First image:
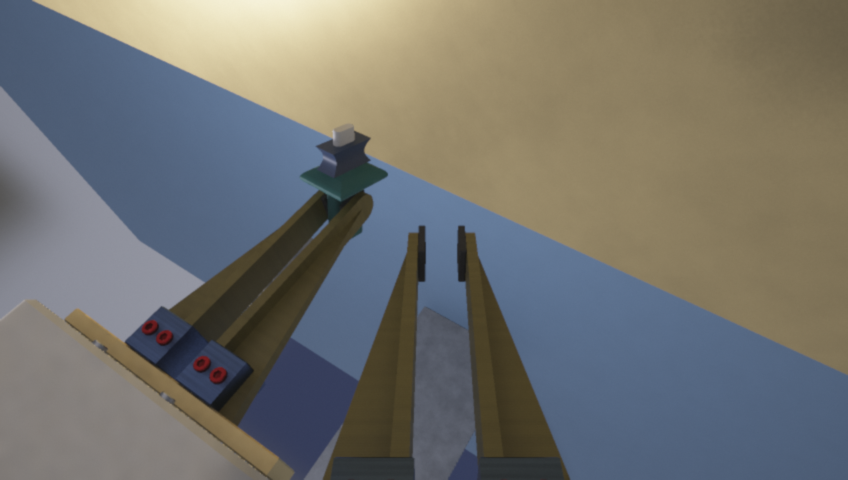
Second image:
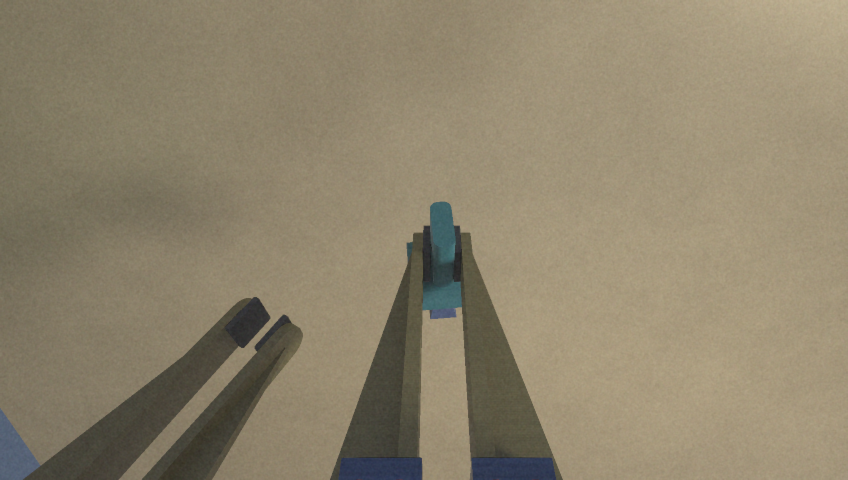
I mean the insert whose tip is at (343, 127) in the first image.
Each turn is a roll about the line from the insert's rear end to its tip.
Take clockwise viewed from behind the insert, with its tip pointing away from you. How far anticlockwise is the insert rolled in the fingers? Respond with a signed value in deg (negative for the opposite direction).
5

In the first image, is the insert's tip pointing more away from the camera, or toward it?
toward
